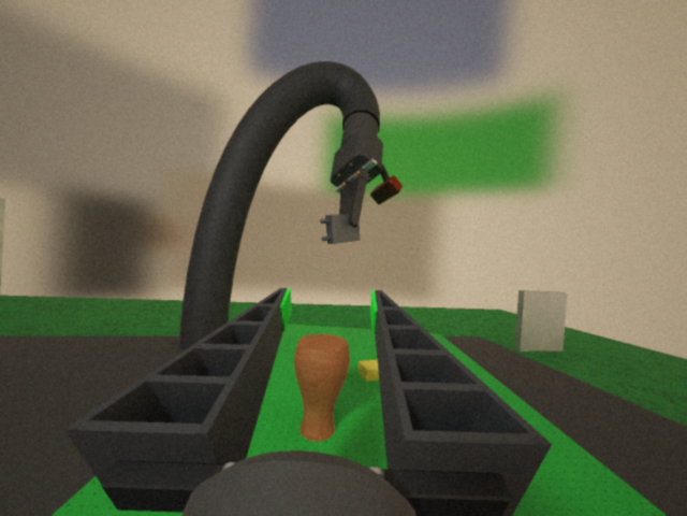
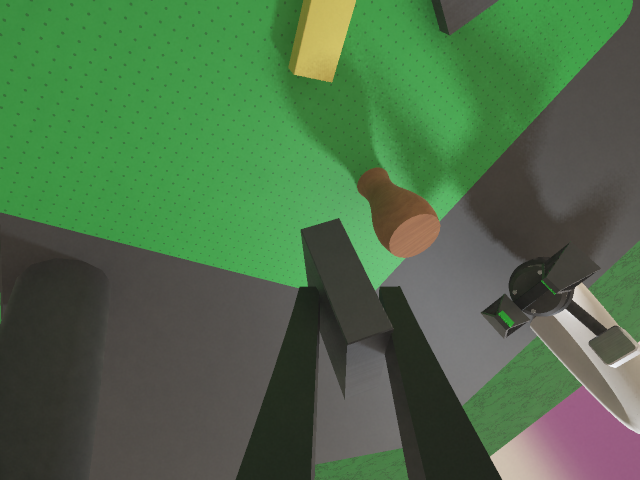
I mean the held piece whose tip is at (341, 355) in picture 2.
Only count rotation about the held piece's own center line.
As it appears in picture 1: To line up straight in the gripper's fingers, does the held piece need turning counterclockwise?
yes
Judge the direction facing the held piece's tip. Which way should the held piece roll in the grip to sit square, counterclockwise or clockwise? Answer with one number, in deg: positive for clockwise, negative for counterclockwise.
-20
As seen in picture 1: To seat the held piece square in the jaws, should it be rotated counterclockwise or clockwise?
counterclockwise
